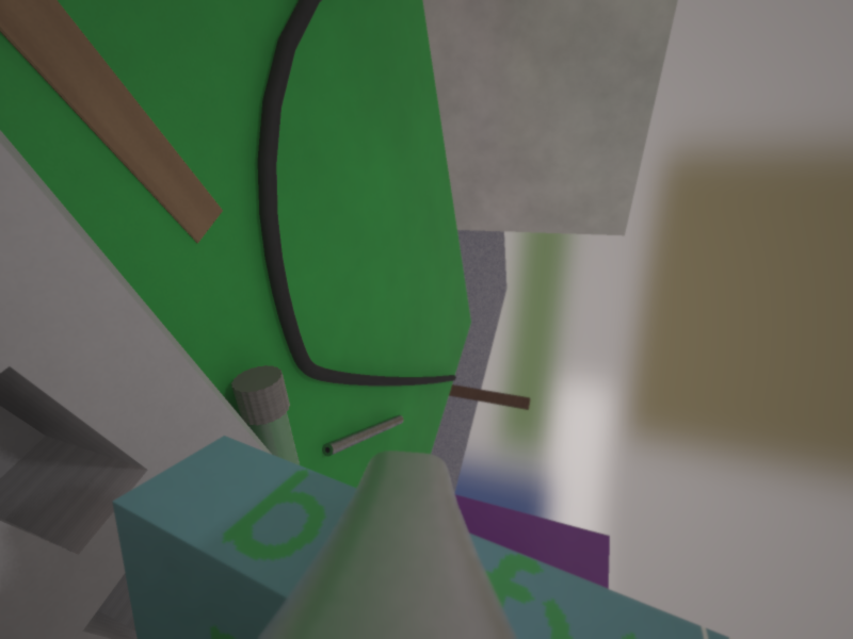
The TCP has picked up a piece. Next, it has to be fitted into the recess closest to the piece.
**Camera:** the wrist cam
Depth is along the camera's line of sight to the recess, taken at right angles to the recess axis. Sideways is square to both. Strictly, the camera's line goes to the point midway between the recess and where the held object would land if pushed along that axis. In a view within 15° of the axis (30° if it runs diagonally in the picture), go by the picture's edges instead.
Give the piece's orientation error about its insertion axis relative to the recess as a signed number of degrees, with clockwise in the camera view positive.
29°

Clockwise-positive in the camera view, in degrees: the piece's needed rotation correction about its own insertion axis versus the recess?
-29°

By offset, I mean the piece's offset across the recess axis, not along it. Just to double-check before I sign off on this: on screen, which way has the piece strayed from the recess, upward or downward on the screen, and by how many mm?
Downward, 3.4 mm

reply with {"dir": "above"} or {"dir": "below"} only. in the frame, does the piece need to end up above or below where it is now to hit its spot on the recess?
{"dir": "above"}

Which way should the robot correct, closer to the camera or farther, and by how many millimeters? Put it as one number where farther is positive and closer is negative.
-5.6 mm

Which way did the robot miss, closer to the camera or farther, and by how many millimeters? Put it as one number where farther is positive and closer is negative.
+5.6 mm

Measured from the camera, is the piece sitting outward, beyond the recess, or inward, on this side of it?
Outward

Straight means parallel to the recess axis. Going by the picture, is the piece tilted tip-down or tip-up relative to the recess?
tip-up

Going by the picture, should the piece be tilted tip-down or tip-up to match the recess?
tip-down
